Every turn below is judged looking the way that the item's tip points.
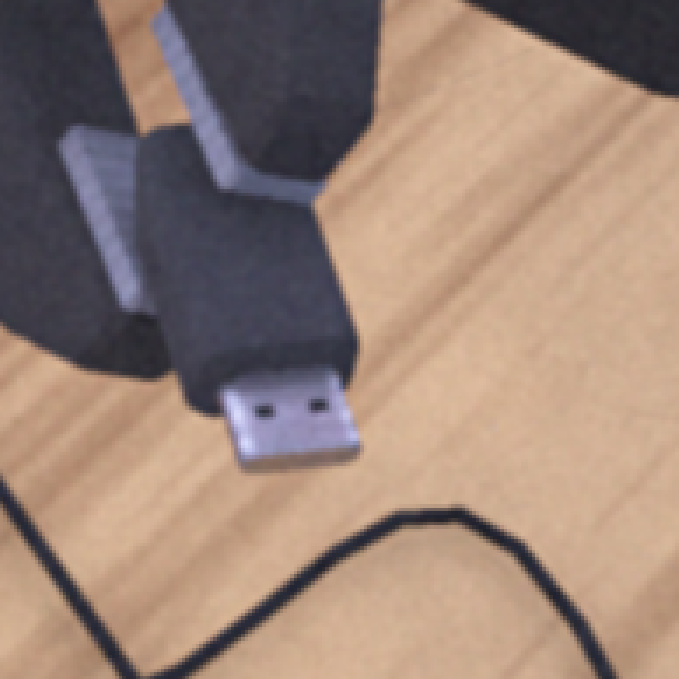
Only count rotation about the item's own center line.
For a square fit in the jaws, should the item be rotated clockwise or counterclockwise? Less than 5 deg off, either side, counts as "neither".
counterclockwise
